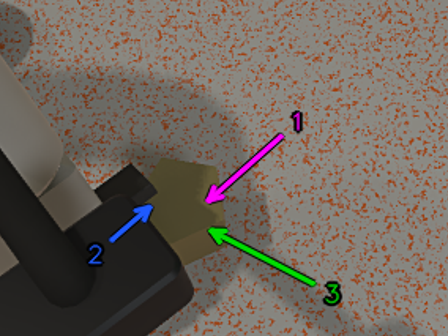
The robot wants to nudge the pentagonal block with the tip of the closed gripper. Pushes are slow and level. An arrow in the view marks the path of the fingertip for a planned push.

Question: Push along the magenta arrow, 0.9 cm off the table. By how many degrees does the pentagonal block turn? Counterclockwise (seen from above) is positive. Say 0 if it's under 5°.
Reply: 0
